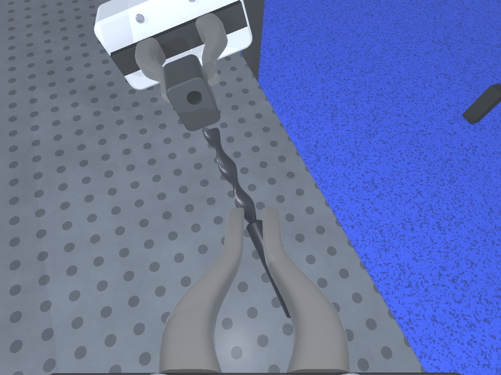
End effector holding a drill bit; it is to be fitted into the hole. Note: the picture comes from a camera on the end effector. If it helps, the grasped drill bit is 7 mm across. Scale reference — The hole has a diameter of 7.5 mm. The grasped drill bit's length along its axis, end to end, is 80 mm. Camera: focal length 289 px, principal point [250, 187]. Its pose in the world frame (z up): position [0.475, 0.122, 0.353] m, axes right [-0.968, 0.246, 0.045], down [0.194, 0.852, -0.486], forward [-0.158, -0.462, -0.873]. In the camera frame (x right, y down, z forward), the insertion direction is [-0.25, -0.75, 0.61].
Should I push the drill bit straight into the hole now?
No. Tilt the drill bit's back end 10° left and 20° to the near side, pivoting on its leading end. Move the drill bit 3.4 mm left and 1.2 mm to the near side. Then slide it straight in.
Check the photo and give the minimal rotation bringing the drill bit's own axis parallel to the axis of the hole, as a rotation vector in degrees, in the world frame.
[19, 2, -11]
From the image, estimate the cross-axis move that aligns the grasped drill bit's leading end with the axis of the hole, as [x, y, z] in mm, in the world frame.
[3.5, -0.2, 0.9]
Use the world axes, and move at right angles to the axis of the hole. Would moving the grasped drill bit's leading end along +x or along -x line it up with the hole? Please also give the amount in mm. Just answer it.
3.5 mm +x
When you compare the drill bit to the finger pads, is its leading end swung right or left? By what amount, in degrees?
24° left
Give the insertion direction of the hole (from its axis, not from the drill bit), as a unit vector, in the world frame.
[0.00, -0.98, -0.17]
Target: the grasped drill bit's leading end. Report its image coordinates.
[210, 130]
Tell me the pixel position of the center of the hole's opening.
[194, 97]
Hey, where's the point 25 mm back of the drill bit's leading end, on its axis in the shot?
[233, 180]
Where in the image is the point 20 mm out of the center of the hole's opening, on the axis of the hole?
[200, 123]
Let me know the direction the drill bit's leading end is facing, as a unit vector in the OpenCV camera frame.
[-0.42, -0.86, 0.28]
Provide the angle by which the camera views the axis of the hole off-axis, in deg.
33
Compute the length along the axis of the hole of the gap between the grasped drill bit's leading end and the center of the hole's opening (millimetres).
24.6
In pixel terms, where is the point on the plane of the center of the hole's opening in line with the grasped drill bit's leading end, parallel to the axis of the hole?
[202, 98]
